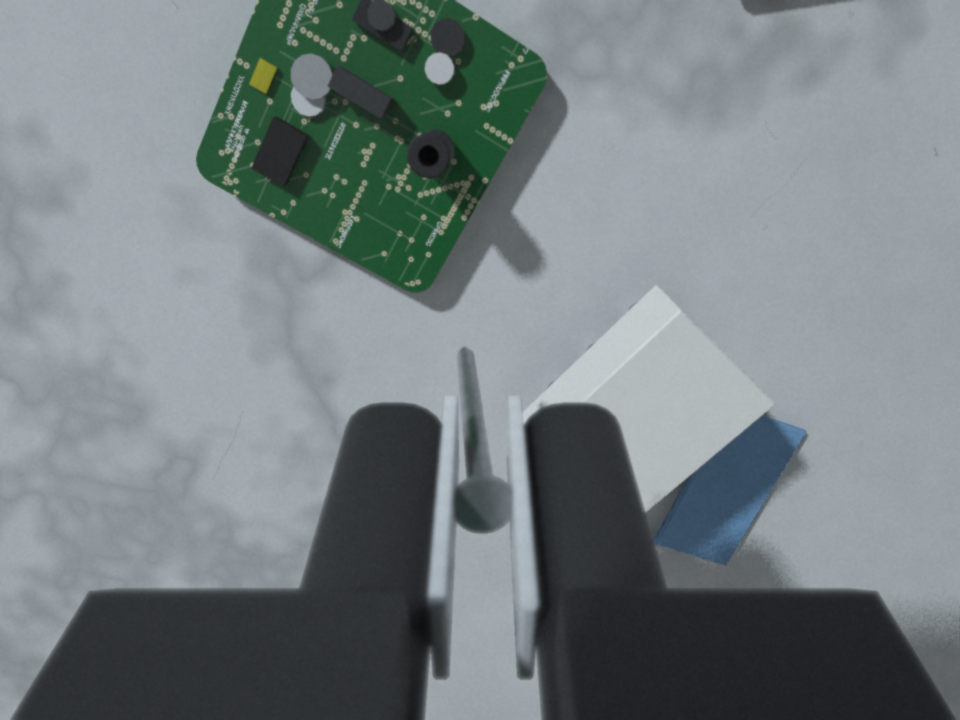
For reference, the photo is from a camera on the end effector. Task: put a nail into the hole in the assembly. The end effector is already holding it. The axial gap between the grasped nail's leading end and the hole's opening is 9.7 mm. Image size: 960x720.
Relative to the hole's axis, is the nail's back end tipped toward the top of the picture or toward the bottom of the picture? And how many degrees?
0°
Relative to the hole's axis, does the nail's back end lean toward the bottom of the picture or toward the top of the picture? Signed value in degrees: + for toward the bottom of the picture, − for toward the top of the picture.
0
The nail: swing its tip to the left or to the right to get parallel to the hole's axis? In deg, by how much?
right, 4°
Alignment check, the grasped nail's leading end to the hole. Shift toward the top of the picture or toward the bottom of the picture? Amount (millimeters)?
up, 28.6 mm
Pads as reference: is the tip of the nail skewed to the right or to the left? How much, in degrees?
left, 4°
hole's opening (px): (428, 156)
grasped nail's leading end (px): (464, 347)
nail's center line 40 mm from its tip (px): (480, 481)
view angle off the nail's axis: 20°
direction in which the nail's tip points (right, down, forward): [-0.07, -0.37, 0.93]
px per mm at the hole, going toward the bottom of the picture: 6.6
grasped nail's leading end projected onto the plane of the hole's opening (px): (465, 328)
